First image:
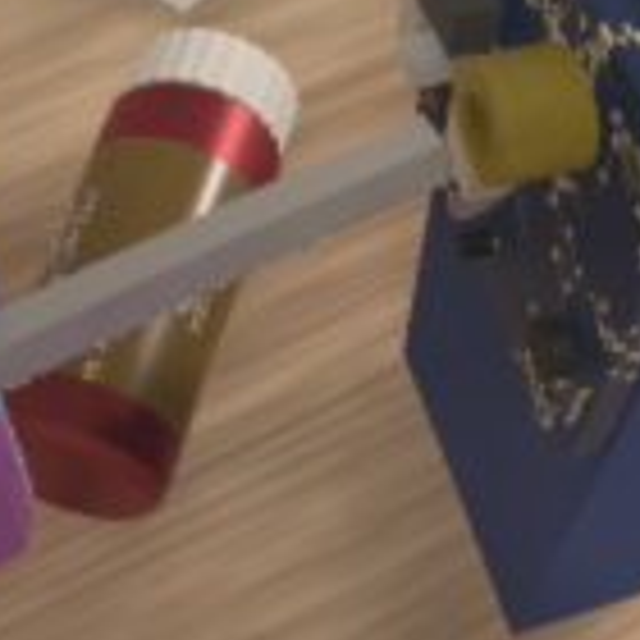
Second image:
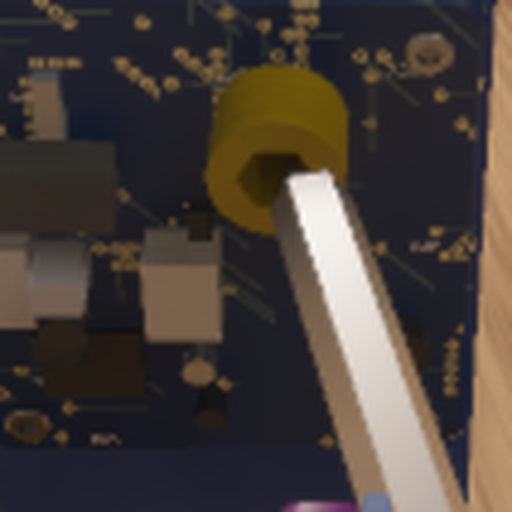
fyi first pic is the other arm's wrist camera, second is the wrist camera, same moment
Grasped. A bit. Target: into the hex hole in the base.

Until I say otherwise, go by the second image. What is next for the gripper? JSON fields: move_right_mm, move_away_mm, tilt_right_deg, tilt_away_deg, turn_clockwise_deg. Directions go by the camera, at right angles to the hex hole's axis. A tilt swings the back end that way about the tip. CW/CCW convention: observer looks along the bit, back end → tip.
{"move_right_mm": -3.1, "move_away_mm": 2.4, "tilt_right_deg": -13, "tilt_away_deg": 2, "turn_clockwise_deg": 3}
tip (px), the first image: (434,150)
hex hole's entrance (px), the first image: (477,124)
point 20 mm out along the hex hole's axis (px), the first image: (278,171)
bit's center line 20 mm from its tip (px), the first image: (245,235)
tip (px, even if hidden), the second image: (309,200)
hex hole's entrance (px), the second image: (276,180)
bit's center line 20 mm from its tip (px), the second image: (358,346)
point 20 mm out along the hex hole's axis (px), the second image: (265,325)
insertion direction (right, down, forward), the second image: [-0.07, -0.58, 0.81]
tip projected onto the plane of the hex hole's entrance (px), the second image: (311,161)
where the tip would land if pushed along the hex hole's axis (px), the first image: (493,136)
